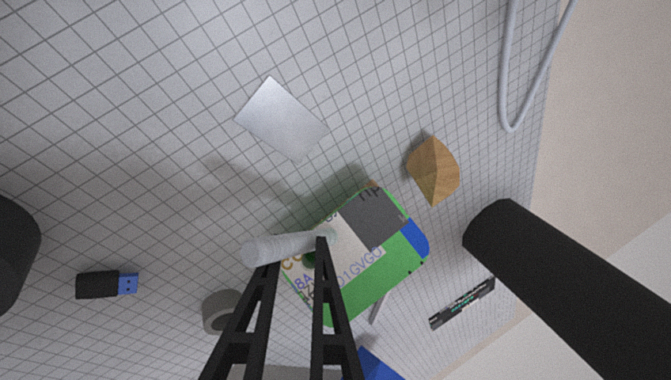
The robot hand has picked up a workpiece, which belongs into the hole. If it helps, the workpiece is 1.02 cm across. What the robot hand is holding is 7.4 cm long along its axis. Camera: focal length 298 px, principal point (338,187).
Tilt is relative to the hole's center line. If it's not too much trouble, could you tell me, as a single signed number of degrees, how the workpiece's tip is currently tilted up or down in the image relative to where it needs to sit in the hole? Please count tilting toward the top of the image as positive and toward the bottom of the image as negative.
-4°

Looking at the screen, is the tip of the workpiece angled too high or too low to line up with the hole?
Too low

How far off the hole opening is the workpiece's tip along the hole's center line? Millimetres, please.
Hard to tell from nearly end-on: probably 0 to 17 mm. A side view would settle it.
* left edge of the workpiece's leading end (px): (324,236)
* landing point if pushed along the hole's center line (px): (330,236)
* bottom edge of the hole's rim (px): (310,269)
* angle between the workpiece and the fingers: 42°

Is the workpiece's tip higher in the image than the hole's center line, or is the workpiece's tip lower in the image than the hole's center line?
higher

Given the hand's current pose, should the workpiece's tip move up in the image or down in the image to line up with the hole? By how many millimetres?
down, 13.8 mm
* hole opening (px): (310,259)

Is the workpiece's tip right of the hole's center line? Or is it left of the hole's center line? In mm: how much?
right, 11.8 mm
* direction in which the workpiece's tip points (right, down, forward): [0.36, 0.07, 0.93]

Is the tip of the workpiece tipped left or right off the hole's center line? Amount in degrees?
right, 19°
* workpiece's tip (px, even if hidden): (330,236)
